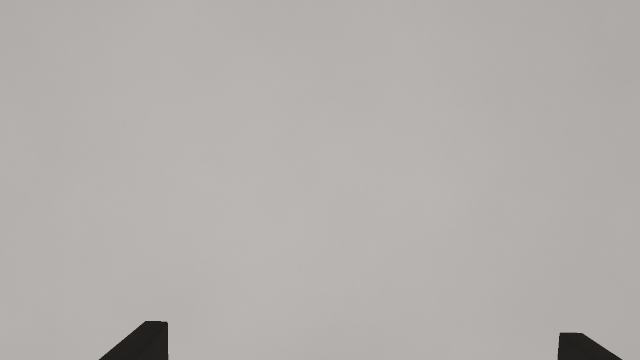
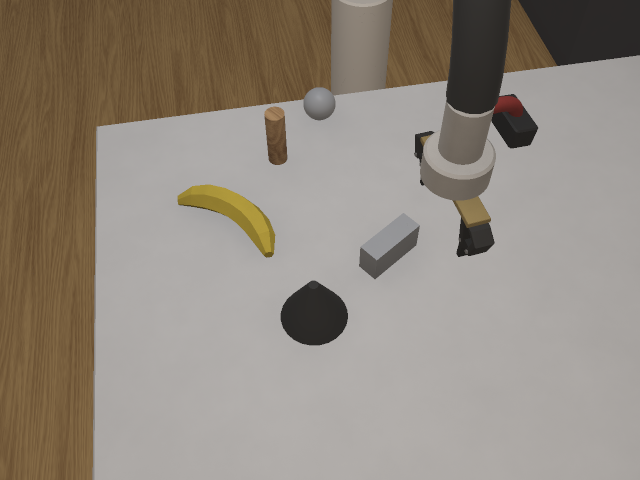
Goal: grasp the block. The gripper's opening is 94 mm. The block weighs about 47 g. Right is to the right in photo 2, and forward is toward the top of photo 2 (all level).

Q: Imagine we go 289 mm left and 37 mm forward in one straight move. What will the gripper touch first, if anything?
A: The block
